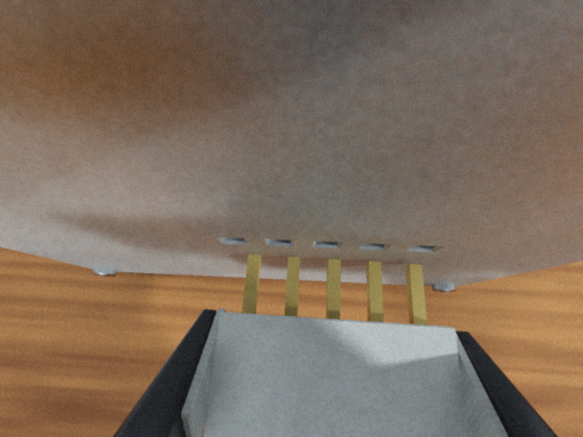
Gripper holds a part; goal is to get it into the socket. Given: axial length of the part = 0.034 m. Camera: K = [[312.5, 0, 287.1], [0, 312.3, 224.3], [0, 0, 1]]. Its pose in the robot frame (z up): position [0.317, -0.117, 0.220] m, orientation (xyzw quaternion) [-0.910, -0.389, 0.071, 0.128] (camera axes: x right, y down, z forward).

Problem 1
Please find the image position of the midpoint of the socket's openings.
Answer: [327, 244]
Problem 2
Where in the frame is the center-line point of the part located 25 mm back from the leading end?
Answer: [332, 400]
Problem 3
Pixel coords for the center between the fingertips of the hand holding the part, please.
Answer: [331, 335]
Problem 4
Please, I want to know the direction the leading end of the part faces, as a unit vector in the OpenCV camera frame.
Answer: [0.06, -0.93, 0.36]
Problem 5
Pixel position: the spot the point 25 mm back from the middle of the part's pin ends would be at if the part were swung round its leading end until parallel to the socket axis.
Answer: [332, 398]
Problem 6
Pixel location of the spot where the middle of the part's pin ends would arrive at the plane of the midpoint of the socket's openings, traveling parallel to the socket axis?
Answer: [333, 258]
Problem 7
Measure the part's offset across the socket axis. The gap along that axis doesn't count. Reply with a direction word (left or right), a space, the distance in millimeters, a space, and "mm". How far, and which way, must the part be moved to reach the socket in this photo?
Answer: left 1.2 mm
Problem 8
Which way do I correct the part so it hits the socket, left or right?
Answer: left
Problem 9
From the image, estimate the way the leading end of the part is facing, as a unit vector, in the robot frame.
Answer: [-0.68, 0.73, -0.08]
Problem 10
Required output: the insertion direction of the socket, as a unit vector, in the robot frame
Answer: [-0.69, 0.72, 0.00]
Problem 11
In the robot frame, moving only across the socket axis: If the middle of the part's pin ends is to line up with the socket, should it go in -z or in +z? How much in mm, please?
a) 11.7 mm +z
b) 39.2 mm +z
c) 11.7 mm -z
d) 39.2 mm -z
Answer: a
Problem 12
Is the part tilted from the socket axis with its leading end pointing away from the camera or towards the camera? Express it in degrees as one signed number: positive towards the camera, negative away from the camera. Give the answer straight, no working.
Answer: -4
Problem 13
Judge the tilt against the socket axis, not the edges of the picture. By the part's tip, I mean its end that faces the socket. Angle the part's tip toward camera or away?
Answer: toward
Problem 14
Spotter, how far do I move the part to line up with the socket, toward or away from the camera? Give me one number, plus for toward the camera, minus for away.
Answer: +11.8 mm
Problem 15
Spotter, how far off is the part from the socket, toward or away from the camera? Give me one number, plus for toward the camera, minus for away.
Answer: -11.8 mm
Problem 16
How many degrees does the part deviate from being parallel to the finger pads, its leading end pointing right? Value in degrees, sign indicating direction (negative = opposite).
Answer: -1
